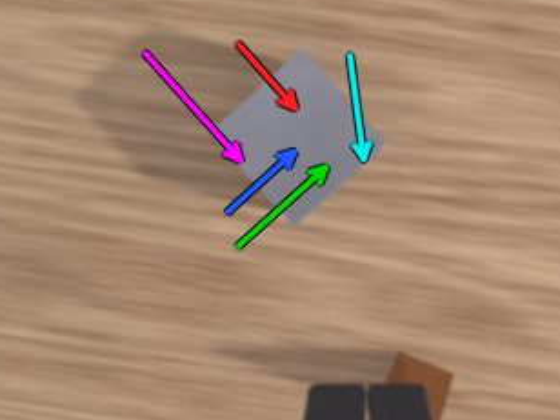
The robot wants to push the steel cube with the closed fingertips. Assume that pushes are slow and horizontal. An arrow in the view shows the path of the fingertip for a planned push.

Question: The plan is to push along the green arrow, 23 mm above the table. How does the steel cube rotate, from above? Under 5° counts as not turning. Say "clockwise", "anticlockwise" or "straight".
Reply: anticlockwise
